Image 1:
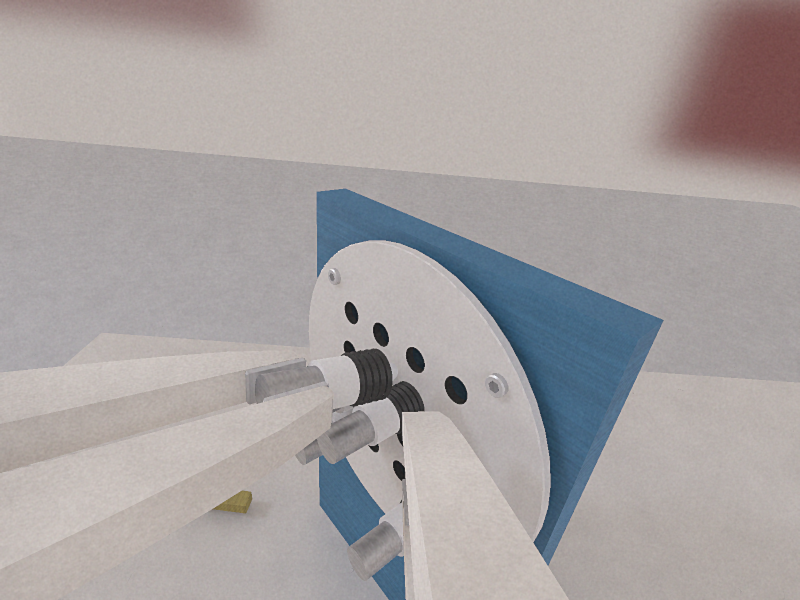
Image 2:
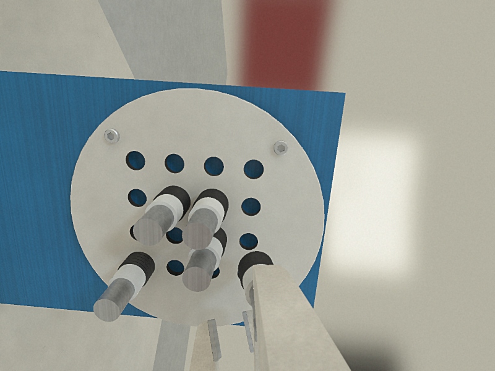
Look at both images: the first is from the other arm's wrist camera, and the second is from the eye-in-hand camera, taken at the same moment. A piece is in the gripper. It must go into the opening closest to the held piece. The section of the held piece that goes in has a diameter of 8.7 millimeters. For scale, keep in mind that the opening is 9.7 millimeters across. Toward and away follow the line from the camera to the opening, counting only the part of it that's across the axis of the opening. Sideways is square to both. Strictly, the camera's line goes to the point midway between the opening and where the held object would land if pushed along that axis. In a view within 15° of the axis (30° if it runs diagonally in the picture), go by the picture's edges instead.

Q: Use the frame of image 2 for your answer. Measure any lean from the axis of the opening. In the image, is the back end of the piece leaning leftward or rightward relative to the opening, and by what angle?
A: Rightward, 10°
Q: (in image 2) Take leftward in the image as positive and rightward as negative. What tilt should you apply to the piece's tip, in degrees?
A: -10°
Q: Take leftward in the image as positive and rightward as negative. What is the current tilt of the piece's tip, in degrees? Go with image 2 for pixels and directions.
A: 10°
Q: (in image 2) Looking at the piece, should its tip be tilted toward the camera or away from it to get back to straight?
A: toward
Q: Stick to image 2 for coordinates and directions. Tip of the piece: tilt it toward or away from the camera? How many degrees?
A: Toward, 6°
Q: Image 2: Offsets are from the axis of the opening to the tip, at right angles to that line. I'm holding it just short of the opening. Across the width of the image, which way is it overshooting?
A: To the right.
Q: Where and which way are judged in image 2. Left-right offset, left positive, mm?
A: -3.3 mm
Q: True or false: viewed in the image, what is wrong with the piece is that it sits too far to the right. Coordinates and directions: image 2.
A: True
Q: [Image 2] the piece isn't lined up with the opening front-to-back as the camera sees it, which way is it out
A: back, away from the camera
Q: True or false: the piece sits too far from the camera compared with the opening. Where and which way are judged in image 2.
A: True
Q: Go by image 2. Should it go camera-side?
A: Yes.
